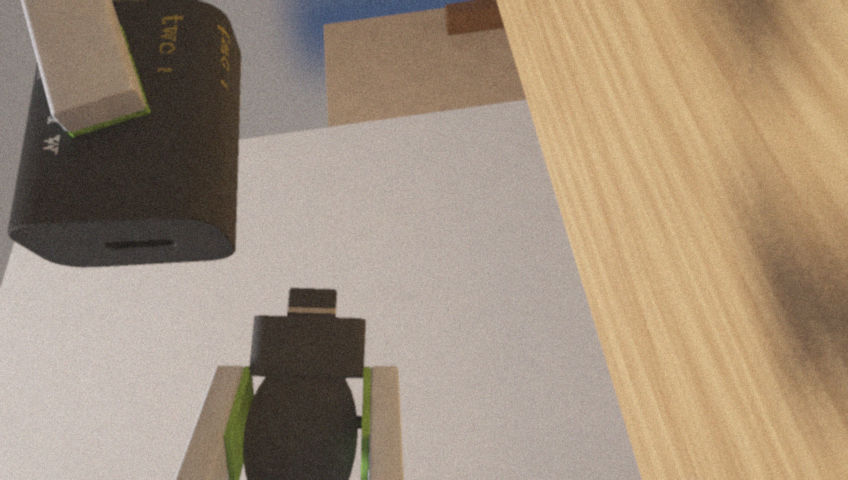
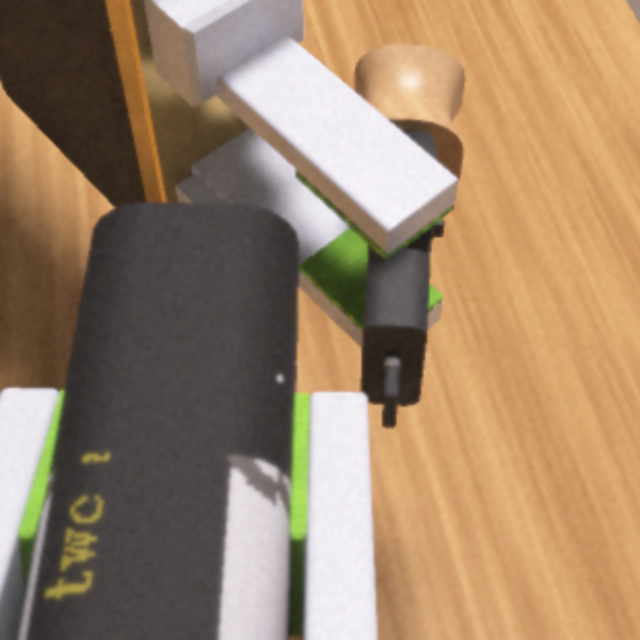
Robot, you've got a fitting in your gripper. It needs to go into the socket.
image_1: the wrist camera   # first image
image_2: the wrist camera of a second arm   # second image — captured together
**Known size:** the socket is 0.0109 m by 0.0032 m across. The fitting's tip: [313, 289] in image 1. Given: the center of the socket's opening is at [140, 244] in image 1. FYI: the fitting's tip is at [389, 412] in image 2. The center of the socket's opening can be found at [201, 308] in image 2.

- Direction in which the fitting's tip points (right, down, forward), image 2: [-0.05, 0.79, -0.61]
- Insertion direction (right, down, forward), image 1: [-0.08, -0.93, 0.35]
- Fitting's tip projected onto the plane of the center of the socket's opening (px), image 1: [313, 274]

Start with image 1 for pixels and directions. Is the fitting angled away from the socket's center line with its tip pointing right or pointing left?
Right
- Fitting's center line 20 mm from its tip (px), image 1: [306, 392]
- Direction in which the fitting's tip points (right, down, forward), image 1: [0.01, -0.96, 0.29]

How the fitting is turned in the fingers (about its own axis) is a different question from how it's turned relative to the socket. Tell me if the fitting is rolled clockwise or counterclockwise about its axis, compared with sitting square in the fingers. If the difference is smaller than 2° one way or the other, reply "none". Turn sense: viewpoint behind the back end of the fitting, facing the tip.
none

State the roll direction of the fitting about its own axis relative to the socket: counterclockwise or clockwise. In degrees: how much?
2° clockwise

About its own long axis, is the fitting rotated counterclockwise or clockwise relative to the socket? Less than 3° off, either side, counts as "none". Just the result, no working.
none
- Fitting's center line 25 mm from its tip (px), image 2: [399, 242]
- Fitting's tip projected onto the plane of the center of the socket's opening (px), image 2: [390, 434]
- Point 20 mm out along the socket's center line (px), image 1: [129, 367]
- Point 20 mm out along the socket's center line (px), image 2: [215, 167]

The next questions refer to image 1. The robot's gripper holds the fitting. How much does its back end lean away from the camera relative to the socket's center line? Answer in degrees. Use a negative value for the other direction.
5

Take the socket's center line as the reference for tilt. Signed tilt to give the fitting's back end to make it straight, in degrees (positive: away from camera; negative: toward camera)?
-5°

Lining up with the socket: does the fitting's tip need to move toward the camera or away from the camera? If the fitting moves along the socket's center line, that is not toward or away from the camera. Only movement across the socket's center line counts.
Toward

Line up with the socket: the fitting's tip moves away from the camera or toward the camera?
Toward

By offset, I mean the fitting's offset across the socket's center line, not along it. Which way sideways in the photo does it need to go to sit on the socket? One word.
left

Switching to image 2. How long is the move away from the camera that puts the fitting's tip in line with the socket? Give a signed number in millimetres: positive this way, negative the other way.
-25.5

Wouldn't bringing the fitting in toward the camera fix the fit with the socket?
Yes
